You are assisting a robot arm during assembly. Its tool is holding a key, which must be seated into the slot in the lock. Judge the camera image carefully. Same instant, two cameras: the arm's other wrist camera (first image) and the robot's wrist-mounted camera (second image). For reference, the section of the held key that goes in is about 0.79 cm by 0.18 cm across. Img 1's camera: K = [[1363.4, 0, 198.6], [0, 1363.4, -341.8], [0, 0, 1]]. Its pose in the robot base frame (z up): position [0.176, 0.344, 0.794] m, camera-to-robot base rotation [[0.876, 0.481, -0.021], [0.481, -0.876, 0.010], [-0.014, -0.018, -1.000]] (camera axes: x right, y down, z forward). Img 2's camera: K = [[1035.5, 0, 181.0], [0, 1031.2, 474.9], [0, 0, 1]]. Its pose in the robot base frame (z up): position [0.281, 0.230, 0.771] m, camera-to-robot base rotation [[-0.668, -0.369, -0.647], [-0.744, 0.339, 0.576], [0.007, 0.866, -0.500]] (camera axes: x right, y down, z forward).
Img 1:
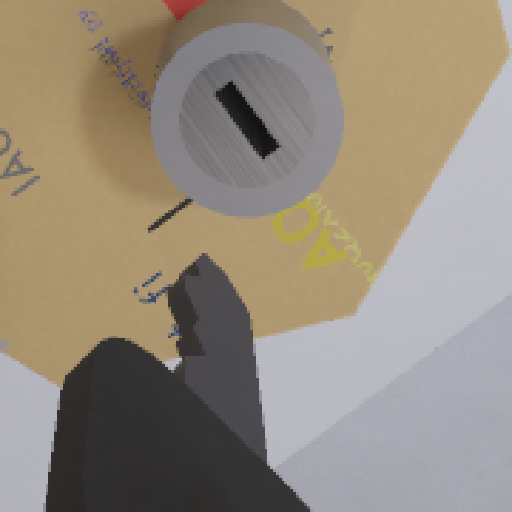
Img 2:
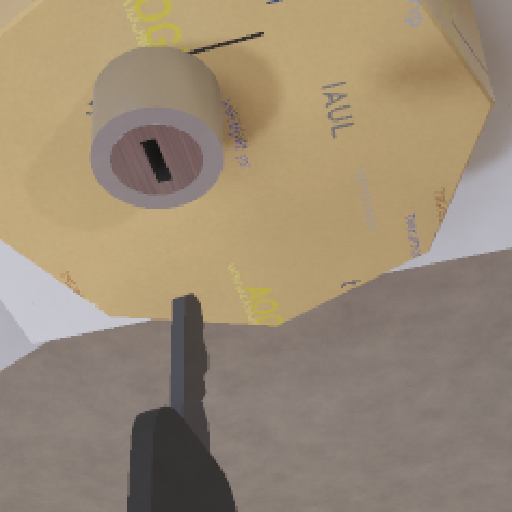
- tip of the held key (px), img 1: (206, 269)
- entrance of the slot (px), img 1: (246, 120)
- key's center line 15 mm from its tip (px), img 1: (213, 371)
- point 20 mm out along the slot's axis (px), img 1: (251, 192)
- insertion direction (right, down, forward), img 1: [0.01, 0.02, 1.00]
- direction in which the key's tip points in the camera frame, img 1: [-0.02, -0.04, 1.00]
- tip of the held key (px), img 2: (190, 300)
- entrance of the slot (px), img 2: (156, 160)
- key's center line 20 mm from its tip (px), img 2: (189, 418)
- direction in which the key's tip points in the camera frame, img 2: [0.01, -0.83, 0.55]
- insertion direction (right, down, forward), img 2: [-0.01, -0.87, 0.50]
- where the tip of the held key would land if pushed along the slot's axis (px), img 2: (188, 151)
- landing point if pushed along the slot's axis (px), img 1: (209, 151)
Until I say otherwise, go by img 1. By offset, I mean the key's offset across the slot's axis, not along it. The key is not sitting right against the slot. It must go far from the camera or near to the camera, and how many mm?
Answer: Near to the camera, by 3.2 mm.
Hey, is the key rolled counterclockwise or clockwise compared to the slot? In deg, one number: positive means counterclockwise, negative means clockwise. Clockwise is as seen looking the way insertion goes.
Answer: 8
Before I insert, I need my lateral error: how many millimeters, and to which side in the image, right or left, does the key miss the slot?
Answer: 4.0 mm, left
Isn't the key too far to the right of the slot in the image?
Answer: No
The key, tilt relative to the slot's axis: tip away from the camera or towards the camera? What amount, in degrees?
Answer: 3° towards
